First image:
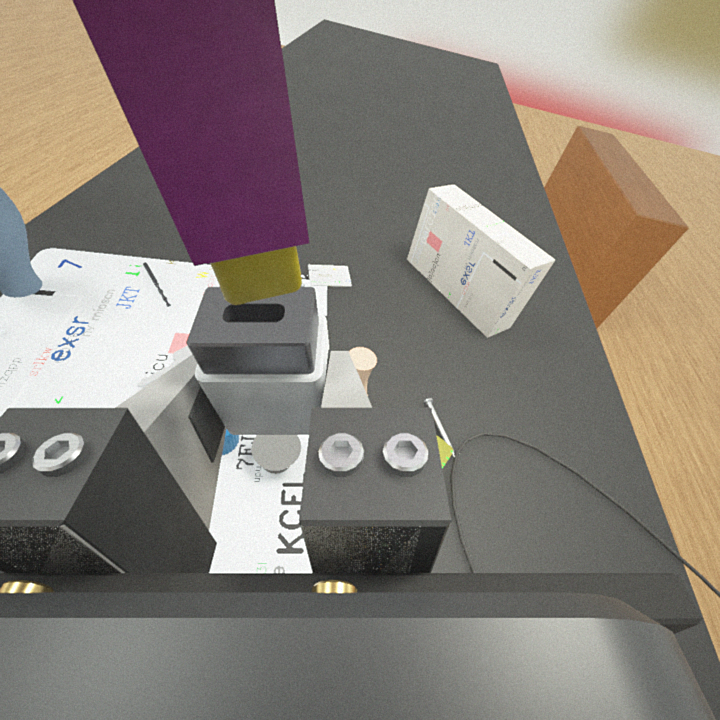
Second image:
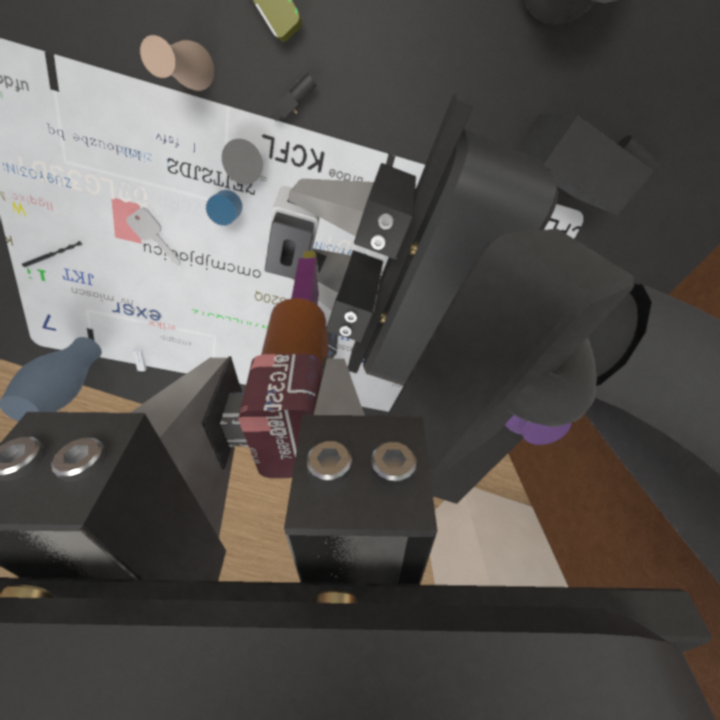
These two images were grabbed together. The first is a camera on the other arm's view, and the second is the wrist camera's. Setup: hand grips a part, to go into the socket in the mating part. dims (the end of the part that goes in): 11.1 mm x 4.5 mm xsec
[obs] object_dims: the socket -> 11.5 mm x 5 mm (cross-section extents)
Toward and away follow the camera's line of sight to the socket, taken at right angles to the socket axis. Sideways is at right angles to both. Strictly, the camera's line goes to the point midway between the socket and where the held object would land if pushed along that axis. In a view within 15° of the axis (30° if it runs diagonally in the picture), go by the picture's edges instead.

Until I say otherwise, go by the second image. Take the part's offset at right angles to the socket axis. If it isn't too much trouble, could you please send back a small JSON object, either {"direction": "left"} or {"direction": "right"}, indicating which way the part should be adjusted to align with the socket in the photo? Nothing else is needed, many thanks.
{"direction": "left"}
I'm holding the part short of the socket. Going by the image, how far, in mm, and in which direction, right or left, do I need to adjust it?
9.0 mm, left
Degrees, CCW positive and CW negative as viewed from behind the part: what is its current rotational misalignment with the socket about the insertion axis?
17.4°
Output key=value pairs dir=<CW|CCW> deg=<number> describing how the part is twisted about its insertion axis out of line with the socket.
dir=CCW deg=17.4
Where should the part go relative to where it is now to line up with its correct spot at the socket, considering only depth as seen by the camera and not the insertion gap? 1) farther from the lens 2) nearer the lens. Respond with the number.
1
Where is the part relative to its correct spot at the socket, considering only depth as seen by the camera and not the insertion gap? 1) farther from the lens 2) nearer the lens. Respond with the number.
2
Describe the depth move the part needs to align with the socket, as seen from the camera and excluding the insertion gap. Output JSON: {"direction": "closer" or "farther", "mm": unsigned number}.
{"direction": "farther", "mm": 6.0}
